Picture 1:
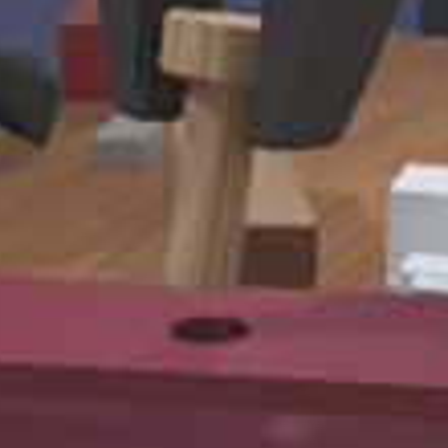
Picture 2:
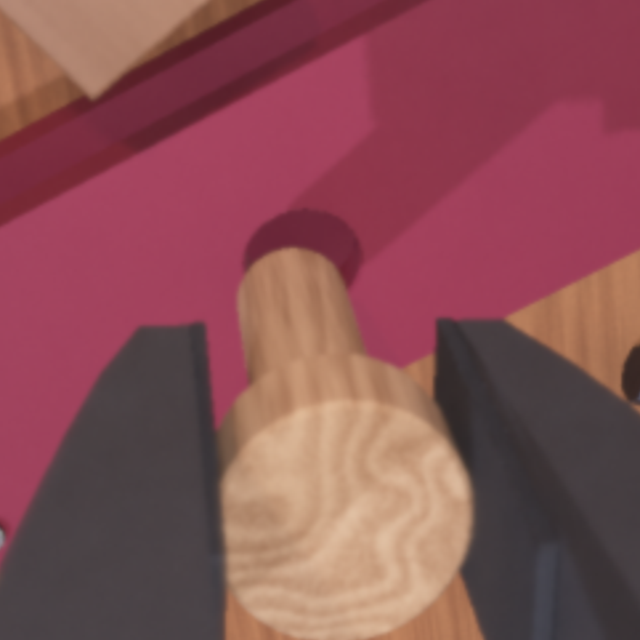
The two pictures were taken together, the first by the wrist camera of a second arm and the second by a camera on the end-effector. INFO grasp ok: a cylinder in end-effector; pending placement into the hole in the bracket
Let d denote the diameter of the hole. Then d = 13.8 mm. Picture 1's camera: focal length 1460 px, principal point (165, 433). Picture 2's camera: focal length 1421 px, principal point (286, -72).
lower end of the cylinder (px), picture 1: (200, 283)
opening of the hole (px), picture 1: (209, 328)
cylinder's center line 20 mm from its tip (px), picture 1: (215, 167)
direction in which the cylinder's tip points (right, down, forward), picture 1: [-0.12, 0.94, 0.33]
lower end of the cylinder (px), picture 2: (291, 300)
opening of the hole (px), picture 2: (303, 262)
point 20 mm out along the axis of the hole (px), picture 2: (316, 366)
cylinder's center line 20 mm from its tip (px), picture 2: (311, 386)
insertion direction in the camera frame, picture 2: [-0.06, -0.33, 0.94]
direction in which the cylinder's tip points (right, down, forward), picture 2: [-0.10, -0.17, 0.98]
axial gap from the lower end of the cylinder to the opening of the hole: 8 mm
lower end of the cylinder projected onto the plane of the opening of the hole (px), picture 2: (287, 262)
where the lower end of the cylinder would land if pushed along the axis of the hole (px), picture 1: (200, 326)
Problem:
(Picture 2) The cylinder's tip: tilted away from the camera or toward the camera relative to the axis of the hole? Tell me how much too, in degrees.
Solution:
away, 9.0°
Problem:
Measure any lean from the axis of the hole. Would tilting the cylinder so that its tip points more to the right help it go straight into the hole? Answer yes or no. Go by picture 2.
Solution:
yes
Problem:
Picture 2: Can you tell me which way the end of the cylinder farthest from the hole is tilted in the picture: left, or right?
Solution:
Right
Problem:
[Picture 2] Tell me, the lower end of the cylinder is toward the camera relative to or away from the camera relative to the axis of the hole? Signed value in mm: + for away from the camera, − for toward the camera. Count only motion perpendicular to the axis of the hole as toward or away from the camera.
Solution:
0
